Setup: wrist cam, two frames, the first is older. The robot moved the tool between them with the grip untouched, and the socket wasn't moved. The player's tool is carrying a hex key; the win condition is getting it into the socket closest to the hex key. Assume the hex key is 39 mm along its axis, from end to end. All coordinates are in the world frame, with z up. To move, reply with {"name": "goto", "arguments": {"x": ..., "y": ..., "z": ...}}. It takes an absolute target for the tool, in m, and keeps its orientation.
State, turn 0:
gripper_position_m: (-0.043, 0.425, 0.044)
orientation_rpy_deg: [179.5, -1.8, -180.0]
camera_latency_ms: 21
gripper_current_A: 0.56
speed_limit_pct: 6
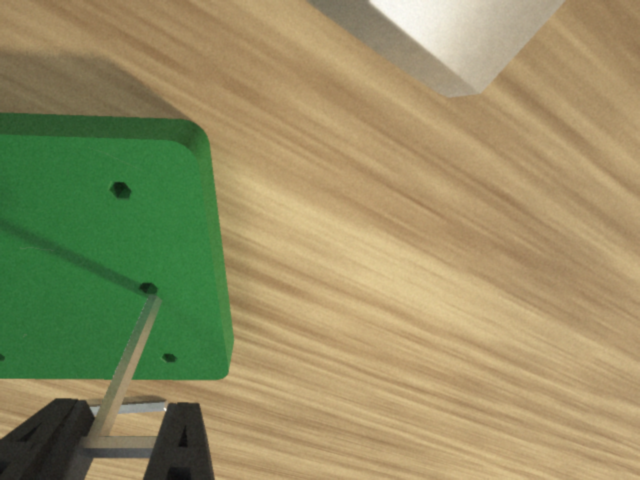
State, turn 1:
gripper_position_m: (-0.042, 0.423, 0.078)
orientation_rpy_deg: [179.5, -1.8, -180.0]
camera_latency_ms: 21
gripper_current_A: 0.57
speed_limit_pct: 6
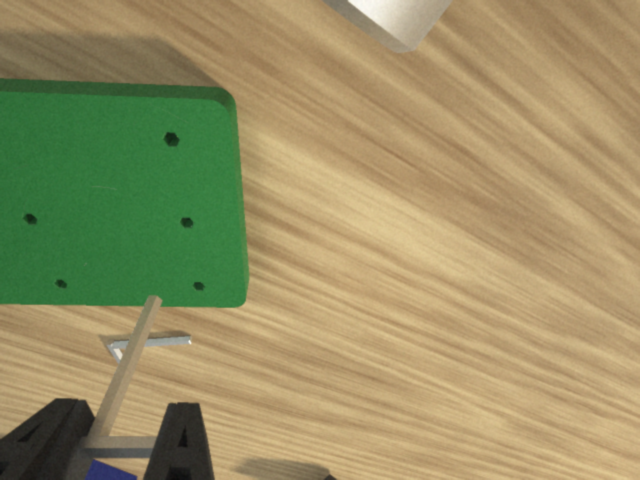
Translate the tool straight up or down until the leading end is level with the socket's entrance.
{"name": "goto", "arguments": {"x": -0.042, "y": 0.423, "z": 0.043}}
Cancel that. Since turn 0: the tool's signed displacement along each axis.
(0.001, -0.002, 0.034)
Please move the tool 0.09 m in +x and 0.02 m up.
{"name": "goto", "arguments": {"x": 0.048, "y": 0.423, "z": 0.098}}
